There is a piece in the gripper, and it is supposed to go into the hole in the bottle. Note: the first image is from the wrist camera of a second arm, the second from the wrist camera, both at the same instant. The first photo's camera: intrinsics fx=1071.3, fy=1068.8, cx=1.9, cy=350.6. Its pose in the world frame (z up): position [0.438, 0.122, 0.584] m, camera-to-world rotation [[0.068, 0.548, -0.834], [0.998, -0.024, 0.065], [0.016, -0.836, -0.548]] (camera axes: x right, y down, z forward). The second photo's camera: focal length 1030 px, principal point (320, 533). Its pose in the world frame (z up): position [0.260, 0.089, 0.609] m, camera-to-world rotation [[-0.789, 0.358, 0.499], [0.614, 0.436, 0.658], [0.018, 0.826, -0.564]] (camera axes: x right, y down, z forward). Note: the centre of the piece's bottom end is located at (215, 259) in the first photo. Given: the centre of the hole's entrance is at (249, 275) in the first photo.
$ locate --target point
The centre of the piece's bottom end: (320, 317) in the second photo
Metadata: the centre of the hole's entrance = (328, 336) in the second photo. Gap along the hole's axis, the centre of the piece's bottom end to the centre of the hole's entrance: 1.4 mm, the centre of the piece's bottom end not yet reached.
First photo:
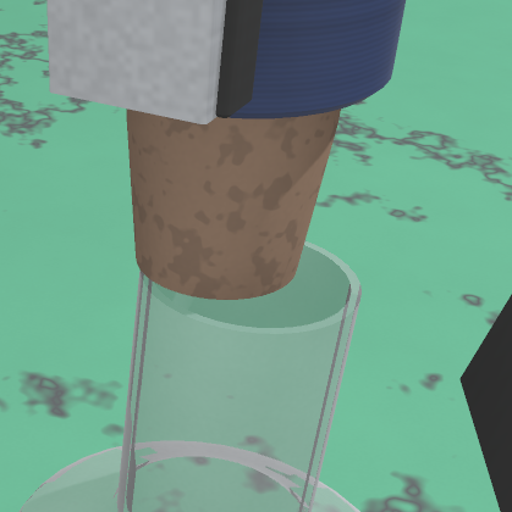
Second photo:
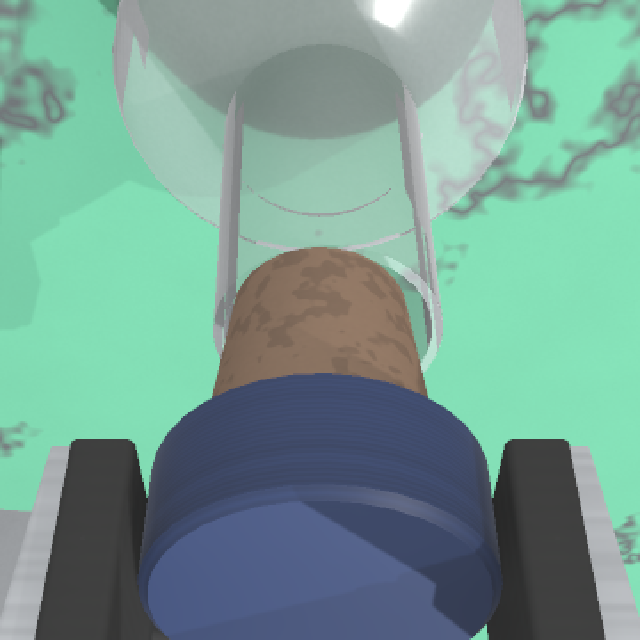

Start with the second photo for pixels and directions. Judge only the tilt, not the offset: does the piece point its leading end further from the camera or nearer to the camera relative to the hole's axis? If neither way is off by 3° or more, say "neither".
neither
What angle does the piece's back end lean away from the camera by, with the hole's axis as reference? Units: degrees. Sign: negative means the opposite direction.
-1.7
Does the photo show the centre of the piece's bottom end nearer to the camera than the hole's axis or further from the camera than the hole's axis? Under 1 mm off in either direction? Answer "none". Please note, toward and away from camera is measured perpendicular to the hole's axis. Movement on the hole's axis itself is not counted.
nearer
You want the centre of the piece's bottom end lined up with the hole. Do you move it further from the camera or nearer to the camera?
further
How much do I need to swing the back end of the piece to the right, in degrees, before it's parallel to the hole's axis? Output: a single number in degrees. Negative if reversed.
1.0
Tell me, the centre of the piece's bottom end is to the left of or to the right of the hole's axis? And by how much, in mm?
0.9 mm left
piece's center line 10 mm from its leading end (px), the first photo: (222, 191)
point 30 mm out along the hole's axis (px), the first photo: (285, 53)
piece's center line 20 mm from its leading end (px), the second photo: (320, 441)
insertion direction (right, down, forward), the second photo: [-0.02, -0.83, 0.56]
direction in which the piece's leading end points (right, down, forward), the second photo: [0.00, -0.81, 0.59]
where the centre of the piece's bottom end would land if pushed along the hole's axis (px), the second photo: (319, 309)
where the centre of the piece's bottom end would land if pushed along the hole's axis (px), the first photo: (214, 269)
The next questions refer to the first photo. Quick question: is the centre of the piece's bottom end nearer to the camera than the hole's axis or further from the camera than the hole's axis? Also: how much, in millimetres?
0.6 mm further
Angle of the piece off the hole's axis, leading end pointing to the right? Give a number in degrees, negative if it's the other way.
1.9
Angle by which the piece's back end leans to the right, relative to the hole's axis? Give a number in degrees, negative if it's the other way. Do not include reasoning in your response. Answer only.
-1.9
